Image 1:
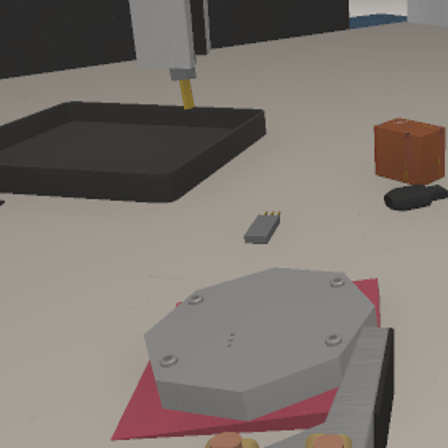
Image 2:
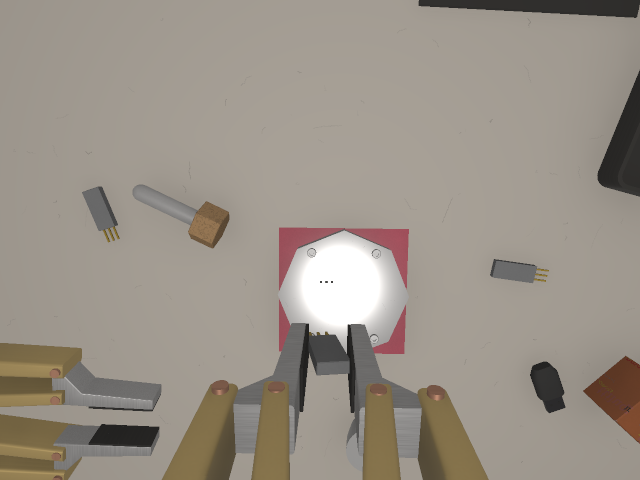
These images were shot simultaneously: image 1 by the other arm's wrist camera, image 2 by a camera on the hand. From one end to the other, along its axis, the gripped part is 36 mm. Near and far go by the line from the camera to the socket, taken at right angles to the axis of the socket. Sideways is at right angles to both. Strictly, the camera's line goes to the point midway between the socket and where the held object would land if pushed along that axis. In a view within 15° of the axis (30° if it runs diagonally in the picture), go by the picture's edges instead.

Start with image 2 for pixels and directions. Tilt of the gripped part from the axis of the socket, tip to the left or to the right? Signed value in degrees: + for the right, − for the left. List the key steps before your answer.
Tip at (317, 333)
30 mm back along its center line: (330, 361)
If it were straight, that would be at (315, 363)
The difference has a component of 15.4 px to the right
At about 2.88 px/mm, that's 15.4 / 2.88 = 5.3 mm
Its back end leans asin(5.3 / 30) = 10° that way, so its tip points to the left
=> -10

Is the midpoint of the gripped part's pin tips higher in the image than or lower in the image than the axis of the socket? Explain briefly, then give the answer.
Tip at (317, 333), socket at (326, 282)
Gap along the axis ≈ 83.7 mm
Pushed straight in, it lands at (321, 287)
Its miss has a component of 5.2 px toward the bottom of the picture
Scale that way ≈ 1.54 px/mm
Offset = 5.2 / 1.54 = 3.4 mm
=> Lower

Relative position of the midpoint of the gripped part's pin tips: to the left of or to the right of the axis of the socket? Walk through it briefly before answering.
Tip at (317, 333), socket at (326, 282)
Gap along the axis ≈ 83.7 mm
Pushed straight in, it lands at (321, 287)
Its miss has a component of 4.4 px to the left
Scale that way ≈ 1.57 px/mm
Offset = 4.4 / 1.57 = 2.8 mm
=> Left

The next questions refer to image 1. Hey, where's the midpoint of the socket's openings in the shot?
(230, 339)

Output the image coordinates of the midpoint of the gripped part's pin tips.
(189, 108)

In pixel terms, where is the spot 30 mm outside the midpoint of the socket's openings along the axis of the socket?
(213, 262)

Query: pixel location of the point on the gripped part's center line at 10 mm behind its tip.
(183, 75)

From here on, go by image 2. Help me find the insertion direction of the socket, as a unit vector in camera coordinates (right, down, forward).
[0.03, -0.11, 0.99]

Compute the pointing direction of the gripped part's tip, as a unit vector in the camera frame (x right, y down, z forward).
[-0.15, -0.09, 0.98]

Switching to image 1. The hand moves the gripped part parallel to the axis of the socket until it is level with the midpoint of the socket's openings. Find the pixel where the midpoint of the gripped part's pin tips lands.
(239, 342)
